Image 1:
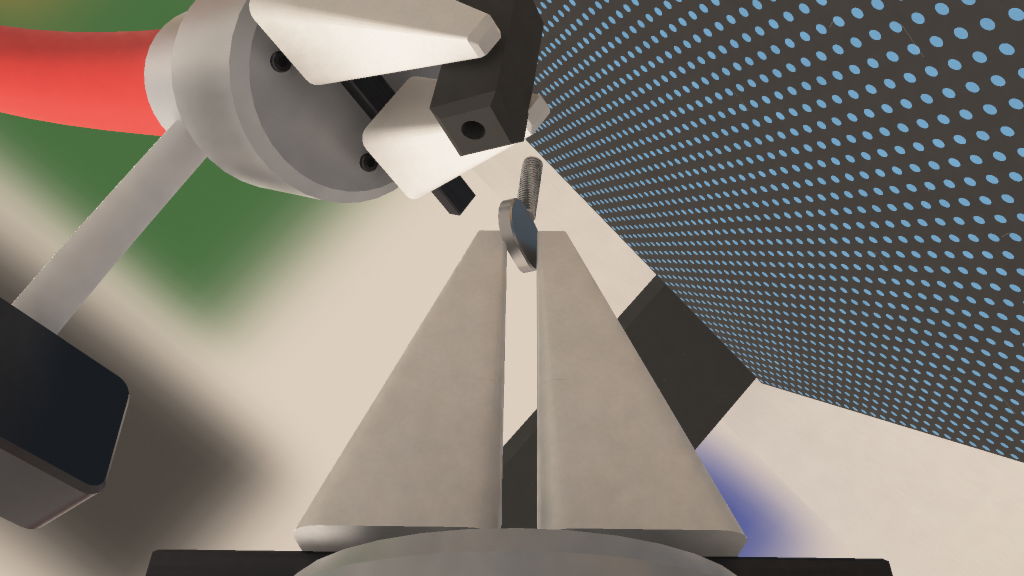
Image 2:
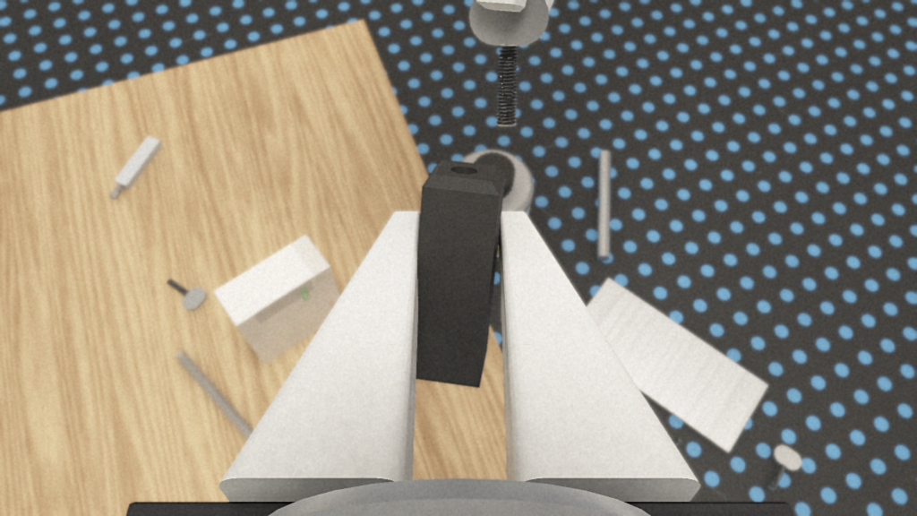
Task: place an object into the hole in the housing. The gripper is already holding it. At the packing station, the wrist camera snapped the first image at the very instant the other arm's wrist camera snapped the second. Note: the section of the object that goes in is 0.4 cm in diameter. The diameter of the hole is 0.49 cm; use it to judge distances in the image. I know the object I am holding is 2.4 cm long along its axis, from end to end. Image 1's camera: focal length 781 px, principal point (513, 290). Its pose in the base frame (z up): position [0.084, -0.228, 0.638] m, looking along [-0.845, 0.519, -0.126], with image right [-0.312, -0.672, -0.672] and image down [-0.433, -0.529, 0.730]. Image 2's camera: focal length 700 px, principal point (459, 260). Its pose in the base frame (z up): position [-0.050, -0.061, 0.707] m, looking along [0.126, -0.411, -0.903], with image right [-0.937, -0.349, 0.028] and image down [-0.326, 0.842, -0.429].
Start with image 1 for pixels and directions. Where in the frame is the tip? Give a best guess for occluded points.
(532, 163)
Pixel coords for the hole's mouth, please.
(473, 130)
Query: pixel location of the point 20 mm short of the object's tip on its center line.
(520, 238)
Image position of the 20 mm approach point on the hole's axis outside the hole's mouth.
(456, 206)
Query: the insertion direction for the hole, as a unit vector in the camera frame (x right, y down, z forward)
[0.13, -0.81, 0.58]
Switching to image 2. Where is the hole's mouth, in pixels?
(464, 170)
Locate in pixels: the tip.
(506, 125)
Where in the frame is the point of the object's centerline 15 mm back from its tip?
(508, 42)
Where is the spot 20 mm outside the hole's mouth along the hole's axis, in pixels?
(473, 54)
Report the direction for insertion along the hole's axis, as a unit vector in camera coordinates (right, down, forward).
[-0.08, 0.92, 0.39]
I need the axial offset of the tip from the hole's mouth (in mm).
6.6 mm
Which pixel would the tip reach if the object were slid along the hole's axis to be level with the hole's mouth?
(502, 159)
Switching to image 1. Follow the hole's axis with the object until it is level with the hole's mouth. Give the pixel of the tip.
(536, 140)
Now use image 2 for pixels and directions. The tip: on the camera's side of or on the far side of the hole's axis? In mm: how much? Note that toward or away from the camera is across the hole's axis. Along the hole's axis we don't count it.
far side, 10.5 mm
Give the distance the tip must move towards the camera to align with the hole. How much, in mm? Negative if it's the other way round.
10.5
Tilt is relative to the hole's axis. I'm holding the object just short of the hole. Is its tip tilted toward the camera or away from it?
Toward the camera.
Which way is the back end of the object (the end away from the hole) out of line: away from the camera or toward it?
Away from the camera
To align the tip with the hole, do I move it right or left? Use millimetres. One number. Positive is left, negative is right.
6.9
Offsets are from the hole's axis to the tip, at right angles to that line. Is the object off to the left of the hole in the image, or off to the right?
It's off to the right.
